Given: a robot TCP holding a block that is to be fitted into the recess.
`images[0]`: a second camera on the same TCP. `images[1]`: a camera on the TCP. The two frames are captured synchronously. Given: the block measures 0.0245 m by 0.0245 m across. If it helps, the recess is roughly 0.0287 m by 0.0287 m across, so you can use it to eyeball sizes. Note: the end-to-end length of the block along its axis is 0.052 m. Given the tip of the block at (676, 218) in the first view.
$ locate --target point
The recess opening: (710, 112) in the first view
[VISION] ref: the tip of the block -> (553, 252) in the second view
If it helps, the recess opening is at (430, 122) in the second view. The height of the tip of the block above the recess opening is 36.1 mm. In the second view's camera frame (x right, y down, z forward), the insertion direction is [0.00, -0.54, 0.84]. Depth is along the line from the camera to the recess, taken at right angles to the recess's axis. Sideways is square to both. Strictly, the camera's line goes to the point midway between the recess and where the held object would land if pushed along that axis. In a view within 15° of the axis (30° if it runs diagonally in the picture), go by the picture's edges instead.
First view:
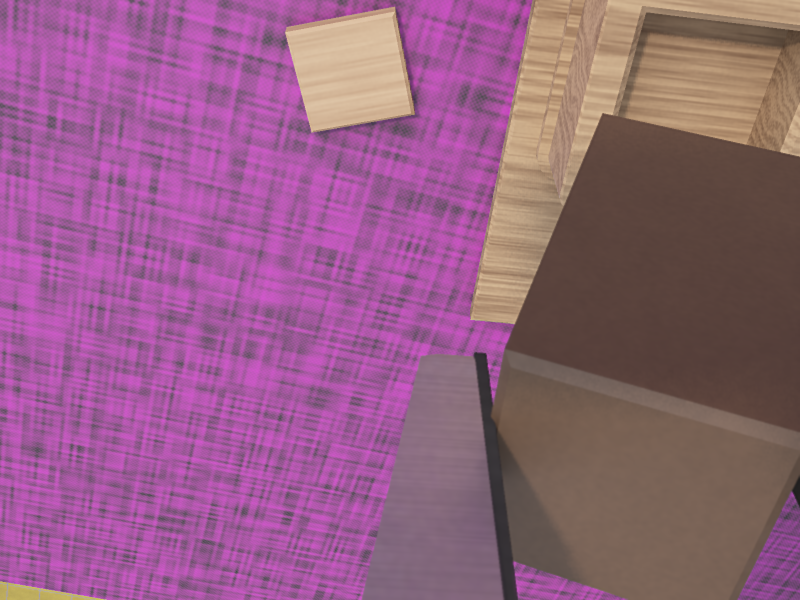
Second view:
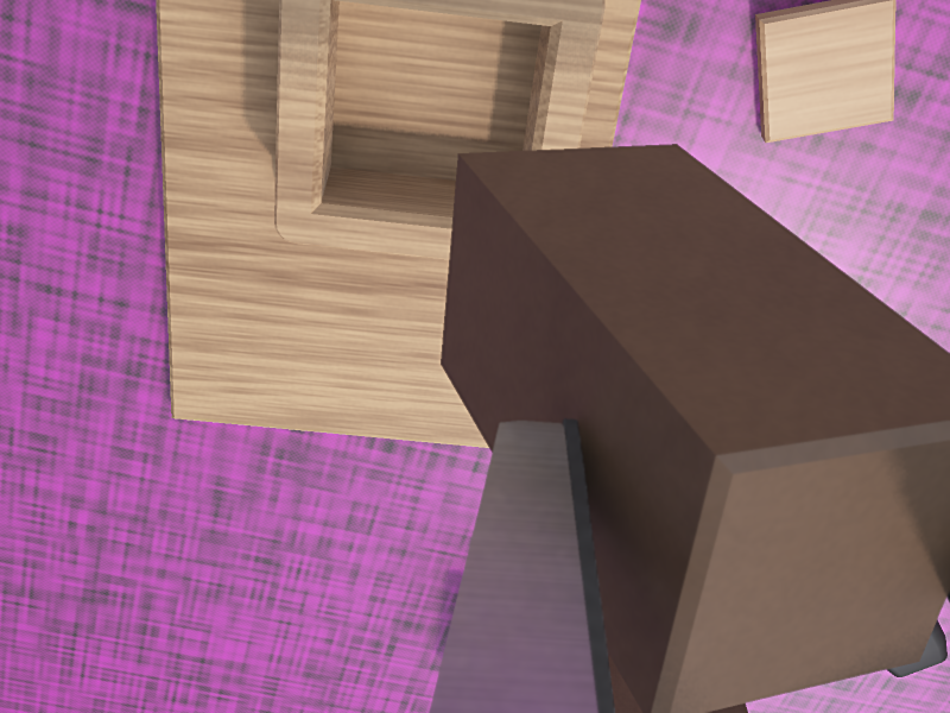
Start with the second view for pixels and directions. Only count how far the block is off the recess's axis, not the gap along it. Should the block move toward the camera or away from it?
toward
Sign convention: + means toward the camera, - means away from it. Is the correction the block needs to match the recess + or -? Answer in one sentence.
The correction is +.
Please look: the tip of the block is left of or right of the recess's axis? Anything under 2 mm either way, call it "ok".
right
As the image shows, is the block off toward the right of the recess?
Yes
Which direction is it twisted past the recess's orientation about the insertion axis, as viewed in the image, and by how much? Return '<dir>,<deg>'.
counterclockwise,1.6
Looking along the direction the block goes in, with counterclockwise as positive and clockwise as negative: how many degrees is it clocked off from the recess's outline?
1.6°
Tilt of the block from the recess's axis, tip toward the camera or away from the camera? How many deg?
1.1° toward
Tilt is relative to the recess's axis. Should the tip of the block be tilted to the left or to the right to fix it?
The tip should be tilted to the right.
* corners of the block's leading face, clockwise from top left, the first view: (609, 118), (796, 160), (739, 310), (573, 267)
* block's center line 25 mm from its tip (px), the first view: (654, 326)
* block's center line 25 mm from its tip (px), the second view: (659, 374)
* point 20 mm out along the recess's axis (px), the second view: (425, 181)
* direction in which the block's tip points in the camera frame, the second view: [-0.33, -0.52, 0.79]
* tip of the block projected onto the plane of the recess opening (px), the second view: (536, 130)
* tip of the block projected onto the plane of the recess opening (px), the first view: (622, 105)
